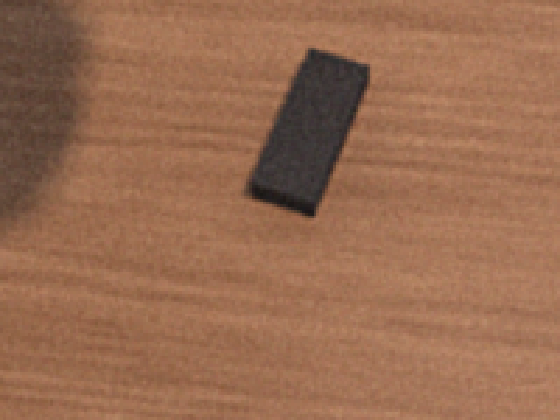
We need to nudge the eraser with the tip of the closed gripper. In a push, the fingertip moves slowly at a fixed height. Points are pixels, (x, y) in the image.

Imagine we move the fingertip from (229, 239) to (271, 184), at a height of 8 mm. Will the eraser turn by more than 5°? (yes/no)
no
